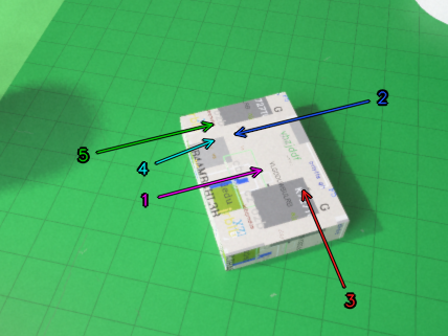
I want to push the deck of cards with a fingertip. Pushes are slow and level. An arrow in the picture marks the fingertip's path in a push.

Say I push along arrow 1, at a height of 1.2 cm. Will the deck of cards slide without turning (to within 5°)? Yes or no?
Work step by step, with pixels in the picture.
The push goes from [158, 197] to [260, 170].
In the picture, it goes mostly right.
The center of mass is at [258, 174].
The push's line passes through the center of mass.
Pushing right, through the center of mass, slides it with almost no turn.
Answer: Yes
